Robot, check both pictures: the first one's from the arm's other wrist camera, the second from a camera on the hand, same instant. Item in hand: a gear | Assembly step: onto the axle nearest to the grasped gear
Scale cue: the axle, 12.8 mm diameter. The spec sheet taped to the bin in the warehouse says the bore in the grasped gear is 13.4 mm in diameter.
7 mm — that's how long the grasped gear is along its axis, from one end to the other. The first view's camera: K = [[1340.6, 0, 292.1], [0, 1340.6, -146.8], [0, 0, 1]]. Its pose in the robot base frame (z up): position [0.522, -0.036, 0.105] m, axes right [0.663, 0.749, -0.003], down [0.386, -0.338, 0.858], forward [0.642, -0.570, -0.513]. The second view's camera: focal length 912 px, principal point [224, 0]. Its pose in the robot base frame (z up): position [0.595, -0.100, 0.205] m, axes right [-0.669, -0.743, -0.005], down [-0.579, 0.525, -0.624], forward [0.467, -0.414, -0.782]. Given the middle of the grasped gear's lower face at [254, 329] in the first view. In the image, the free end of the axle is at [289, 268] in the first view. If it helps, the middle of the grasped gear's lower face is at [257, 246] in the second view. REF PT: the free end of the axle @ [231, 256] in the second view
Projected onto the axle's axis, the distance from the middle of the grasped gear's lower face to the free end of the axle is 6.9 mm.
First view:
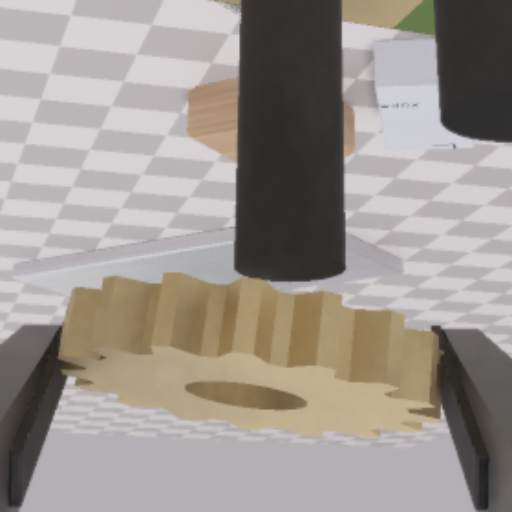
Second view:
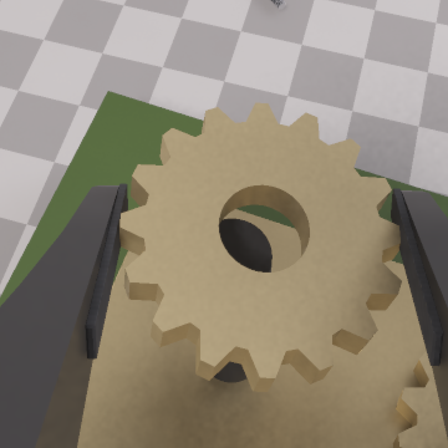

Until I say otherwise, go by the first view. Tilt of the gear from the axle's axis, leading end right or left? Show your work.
Leading end at [254, 329]
10 mm back along its center line: [242, 425]
If it were straight, that would be at [253, 426]
The difference has a component of 10.9 px left
At about 9.38 px/mm, that's 10.9 / 9.38 = 1.2 mm
Its rear end leans asin(1.2 / 10) = 7° that way, so its leading end points right
Answer: Right

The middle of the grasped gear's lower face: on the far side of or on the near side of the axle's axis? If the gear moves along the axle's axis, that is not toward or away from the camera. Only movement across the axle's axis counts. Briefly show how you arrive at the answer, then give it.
The first view: leading end at [254, 329], axle at [289, 268]
The second view: leading end at [257, 246], axle at [231, 256]
Let g be the gap along the axis, d the offset away from the first view's camera, and s the offset to the right in the first view
s ≈ -3.9 mm
In the first view it looks 6.4 mm out along the axis: 0.97 g + 0.24 d = 6.4
In the second view it looks 1.5 mm out along the axis: 0.39 g + 0.92 d = 1.5
Solving: g = 6.9 mm, d = -1.3 mm
Answer: Near side

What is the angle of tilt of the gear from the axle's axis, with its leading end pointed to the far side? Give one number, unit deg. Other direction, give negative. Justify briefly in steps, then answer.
If it were straight, the gear would be seen about 79° from end-on
It's seen about 77° from end-on
Its rear end leans 79 - 77 = 2° to the near side, so its leading end points to the far side
Answer: +2
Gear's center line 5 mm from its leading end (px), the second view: [262, 233]
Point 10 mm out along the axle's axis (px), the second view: [232, 228]
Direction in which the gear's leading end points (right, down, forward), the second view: [-0.11, 0.60, 0.79]
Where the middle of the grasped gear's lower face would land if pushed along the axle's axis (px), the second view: [256, 264]
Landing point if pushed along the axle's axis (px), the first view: [255, 265]
